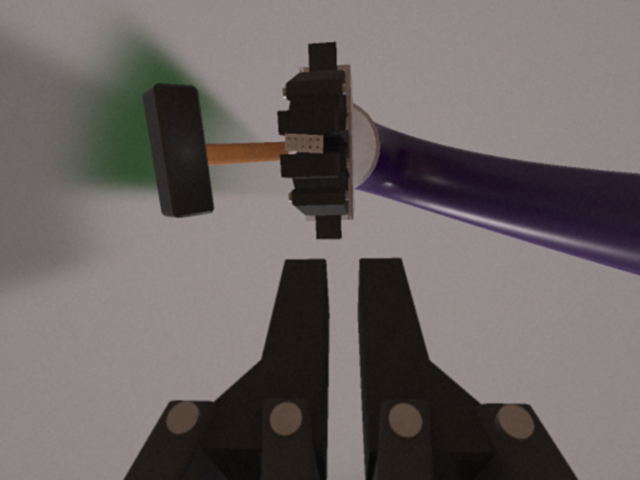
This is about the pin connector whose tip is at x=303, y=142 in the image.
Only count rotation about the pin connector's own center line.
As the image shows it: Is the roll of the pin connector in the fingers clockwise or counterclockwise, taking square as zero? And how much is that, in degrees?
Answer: 5 degrees clockwise
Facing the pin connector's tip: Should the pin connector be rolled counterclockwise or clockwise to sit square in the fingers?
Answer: Counterclockwise
